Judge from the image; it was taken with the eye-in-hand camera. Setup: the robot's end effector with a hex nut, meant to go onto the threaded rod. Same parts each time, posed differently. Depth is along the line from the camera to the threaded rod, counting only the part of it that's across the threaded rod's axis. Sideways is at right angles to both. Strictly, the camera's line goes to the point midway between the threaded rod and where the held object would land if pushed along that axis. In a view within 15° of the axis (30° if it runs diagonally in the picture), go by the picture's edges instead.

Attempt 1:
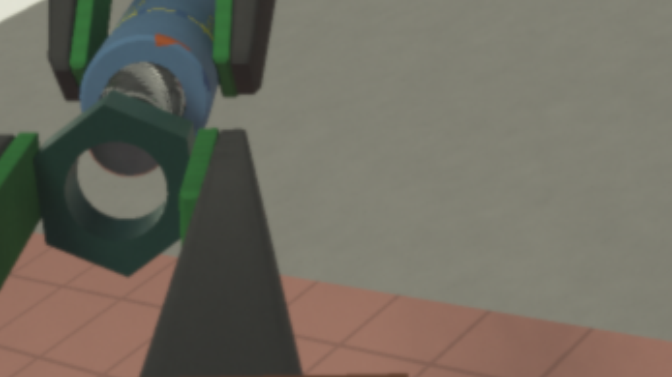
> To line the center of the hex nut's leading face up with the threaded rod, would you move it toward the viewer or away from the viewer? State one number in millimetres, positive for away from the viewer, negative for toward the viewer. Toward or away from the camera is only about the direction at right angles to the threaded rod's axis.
-3

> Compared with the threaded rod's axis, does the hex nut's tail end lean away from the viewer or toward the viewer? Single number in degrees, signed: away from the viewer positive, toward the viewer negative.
-2
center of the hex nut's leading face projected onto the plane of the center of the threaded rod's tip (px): (127, 167)
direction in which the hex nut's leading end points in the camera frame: [-0.01, -0.12, 0.99]

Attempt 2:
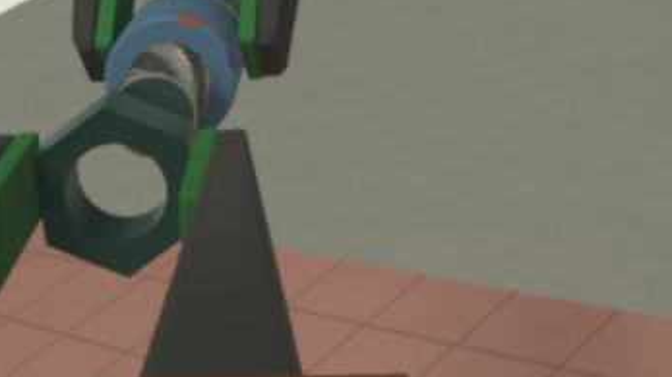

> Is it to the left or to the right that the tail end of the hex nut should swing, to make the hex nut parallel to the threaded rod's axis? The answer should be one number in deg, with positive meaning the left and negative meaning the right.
1

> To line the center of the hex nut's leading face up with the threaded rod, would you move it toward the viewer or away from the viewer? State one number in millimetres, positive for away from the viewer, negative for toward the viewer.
-6

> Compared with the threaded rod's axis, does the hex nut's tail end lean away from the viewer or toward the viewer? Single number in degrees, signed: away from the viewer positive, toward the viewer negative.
-1
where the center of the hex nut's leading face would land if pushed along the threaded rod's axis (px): (127, 167)
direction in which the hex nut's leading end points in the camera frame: [-0.01, -0.17, 0.99]

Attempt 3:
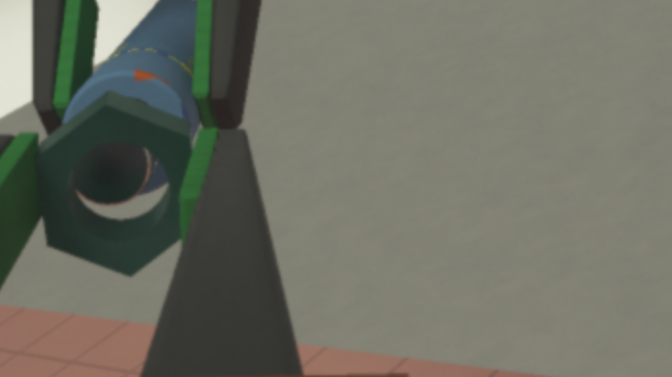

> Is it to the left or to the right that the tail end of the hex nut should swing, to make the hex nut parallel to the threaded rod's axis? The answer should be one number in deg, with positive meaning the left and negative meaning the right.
5

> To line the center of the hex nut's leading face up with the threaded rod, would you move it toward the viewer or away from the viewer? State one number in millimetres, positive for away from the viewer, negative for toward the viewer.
1
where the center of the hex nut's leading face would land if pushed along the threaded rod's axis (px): (127, 161)
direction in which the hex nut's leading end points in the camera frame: [-0.10, -0.12, 0.99]

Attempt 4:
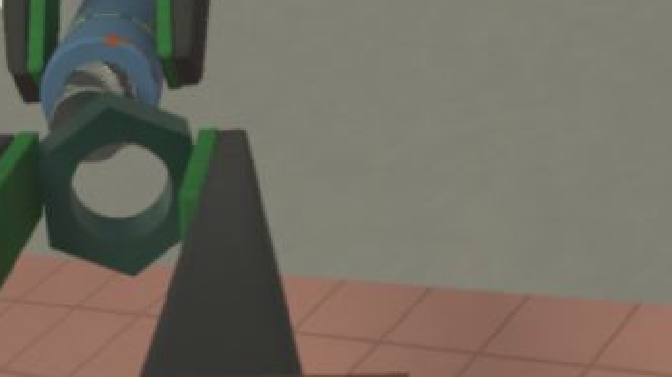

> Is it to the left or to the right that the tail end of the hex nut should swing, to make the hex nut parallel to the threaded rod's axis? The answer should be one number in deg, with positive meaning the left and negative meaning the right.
5

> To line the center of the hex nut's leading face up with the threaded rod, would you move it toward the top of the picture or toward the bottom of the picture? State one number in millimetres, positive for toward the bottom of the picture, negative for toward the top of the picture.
0

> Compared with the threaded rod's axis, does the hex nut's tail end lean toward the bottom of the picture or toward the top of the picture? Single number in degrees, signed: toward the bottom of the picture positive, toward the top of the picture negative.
0
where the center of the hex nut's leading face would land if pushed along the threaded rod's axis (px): (131, 122)
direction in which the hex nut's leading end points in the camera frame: [-0.16, -0.15, 0.98]
